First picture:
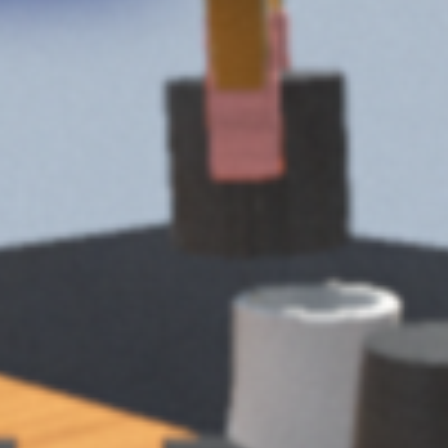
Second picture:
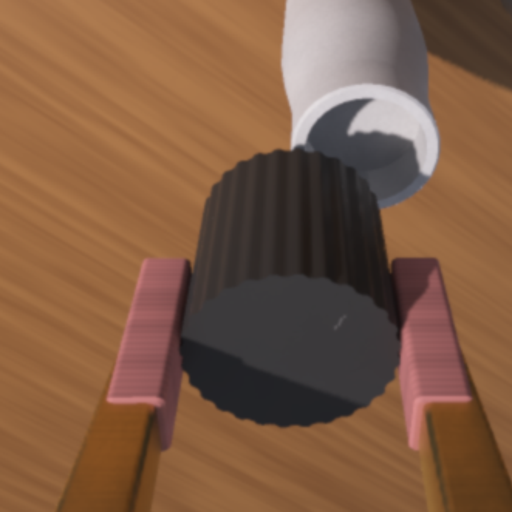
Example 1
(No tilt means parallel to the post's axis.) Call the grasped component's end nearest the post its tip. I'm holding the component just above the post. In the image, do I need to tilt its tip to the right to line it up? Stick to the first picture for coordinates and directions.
No

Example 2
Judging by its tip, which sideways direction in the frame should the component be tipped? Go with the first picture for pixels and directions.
Left

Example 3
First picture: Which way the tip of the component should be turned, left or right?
It should be turned to the left.

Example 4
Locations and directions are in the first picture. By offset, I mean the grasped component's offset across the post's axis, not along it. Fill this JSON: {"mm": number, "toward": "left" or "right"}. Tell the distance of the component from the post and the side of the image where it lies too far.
{"mm": 10.2, "toward": "left"}

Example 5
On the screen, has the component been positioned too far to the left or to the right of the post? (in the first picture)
It has been positioned too far to the left.

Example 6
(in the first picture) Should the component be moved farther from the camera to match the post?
No

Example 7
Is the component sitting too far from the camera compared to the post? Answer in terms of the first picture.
Yes
